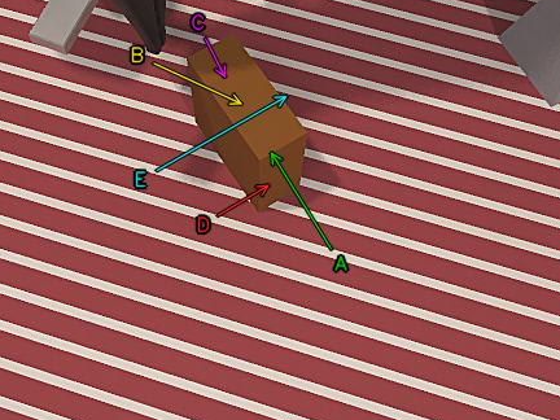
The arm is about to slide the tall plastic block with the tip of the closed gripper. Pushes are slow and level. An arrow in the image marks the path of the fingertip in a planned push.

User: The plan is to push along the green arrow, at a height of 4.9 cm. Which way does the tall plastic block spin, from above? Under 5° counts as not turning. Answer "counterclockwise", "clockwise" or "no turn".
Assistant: no turn
